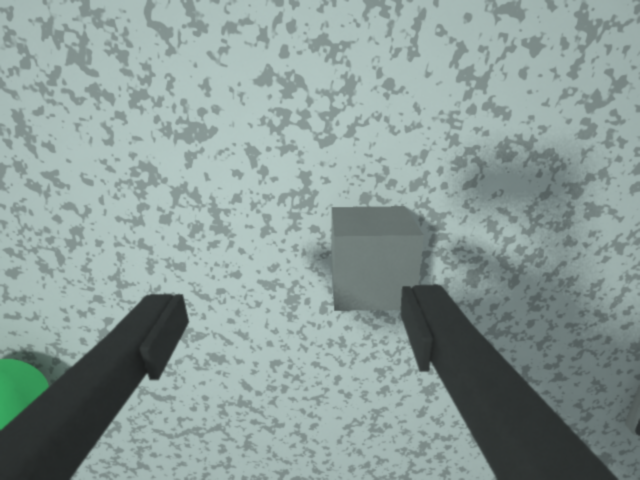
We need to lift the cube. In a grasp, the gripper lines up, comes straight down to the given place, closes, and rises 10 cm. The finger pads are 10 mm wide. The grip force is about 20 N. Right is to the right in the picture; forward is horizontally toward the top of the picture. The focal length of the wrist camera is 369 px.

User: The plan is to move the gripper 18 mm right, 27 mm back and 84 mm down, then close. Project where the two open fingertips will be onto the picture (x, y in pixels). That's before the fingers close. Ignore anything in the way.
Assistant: [280, 258] and [398, 253]

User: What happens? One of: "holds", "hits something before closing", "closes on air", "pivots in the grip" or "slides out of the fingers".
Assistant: hits something before closing

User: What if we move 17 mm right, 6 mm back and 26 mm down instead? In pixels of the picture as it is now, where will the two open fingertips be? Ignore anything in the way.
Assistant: [259, 281] and [431, 274]

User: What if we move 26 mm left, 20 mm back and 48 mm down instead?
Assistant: [170, 282] and [314, 277]
